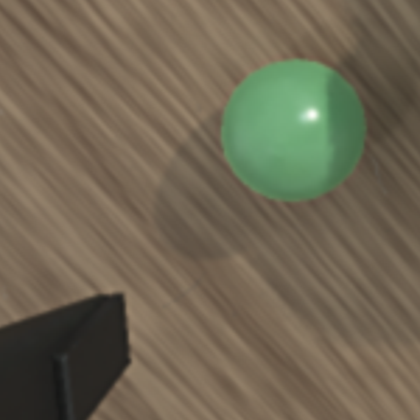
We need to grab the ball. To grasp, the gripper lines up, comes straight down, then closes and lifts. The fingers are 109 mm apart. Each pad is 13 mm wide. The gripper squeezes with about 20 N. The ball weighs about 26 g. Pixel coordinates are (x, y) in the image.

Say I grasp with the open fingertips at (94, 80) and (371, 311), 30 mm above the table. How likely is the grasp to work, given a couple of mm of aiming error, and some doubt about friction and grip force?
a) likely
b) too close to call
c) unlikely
c
